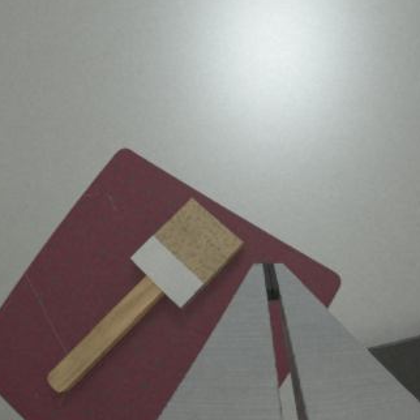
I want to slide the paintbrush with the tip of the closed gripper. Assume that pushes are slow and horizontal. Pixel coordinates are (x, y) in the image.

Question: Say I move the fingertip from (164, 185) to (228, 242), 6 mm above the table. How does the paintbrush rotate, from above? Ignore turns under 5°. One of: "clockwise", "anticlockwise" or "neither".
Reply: clockwise
